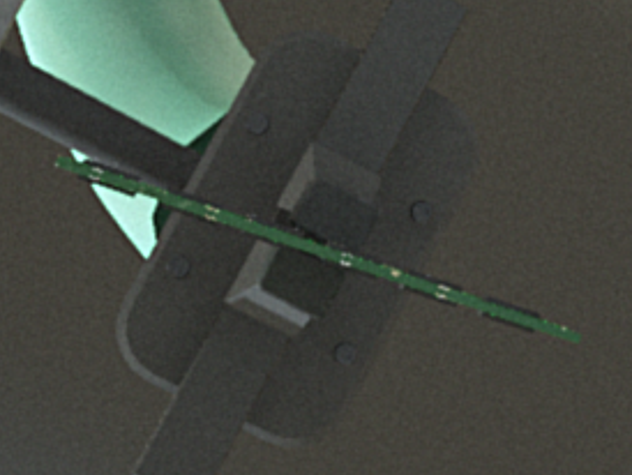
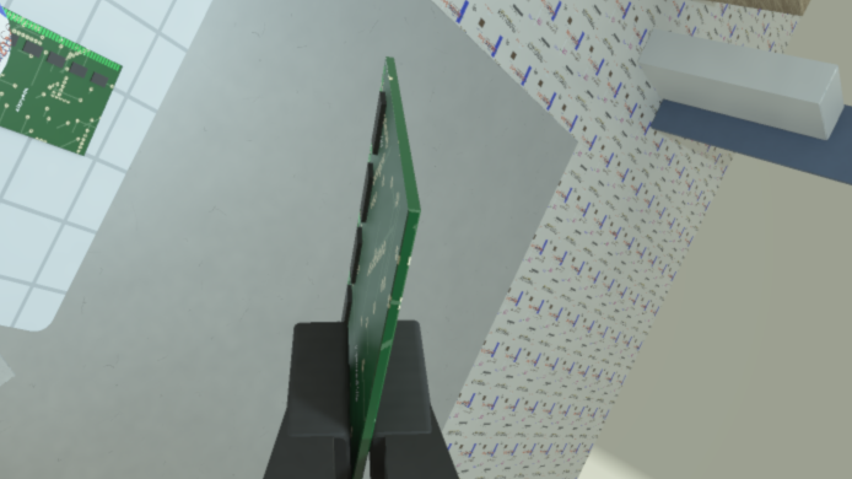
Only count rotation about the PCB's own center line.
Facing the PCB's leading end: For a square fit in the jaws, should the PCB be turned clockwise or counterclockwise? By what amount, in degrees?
9 degrees clockwise
